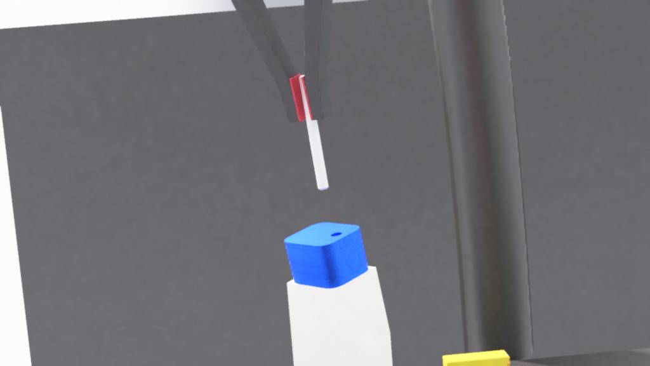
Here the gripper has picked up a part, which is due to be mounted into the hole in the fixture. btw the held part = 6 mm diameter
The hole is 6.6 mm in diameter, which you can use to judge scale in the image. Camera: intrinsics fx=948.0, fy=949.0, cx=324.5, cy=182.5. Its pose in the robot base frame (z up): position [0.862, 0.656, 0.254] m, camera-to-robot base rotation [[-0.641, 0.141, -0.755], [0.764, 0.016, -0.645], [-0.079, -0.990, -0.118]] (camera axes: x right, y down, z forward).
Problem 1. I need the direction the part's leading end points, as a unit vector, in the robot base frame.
[-0.01, 0.12, -0.99]
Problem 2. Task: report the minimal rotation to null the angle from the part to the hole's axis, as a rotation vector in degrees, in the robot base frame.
[-5, 10, 1]
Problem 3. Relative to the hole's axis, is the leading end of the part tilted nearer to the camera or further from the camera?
nearer
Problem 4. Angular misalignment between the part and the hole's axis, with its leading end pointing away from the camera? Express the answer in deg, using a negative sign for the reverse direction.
-11.5
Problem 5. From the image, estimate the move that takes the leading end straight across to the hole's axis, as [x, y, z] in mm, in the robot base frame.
[0.1, 2.2, 0.0]
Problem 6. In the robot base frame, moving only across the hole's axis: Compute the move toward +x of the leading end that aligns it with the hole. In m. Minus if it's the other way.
0.0001
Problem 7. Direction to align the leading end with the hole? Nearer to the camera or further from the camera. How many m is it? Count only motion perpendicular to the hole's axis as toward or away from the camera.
0.0015 m nearer
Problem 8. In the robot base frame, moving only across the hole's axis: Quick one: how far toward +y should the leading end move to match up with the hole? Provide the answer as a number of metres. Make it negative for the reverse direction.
0.0022
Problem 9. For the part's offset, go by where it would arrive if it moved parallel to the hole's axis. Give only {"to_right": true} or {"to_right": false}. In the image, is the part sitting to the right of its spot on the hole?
{"to_right": false}
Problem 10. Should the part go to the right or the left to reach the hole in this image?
The right
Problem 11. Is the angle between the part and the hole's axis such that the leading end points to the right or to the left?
left
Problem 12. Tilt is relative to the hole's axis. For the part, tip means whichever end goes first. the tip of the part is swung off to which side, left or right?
left
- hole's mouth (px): [336, 234]
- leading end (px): [323, 189]
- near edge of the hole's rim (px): [336, 235]
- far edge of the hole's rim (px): [336, 232]
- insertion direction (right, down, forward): [0.21, 0.95, 0.24]
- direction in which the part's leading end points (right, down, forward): [0.17, 0.98, 0.05]
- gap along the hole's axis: 0.0280 m
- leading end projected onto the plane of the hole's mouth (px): [333, 233]
